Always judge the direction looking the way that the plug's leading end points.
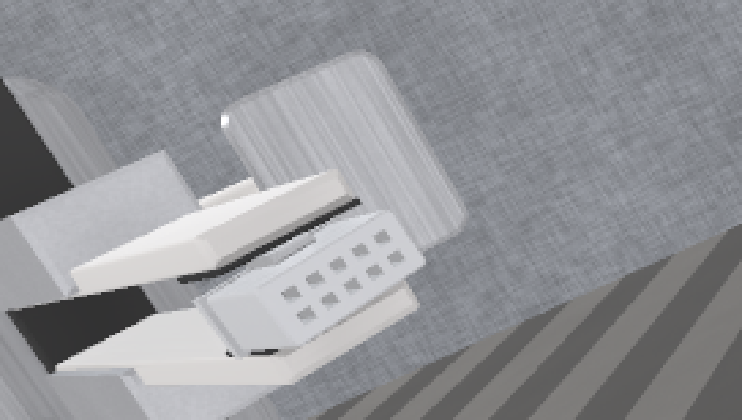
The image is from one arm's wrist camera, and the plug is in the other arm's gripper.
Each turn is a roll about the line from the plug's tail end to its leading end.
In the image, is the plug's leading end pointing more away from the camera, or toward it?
Toward
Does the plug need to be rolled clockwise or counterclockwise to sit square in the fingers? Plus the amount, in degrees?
3 degrees counterclockwise
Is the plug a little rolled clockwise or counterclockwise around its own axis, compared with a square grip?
Clockwise
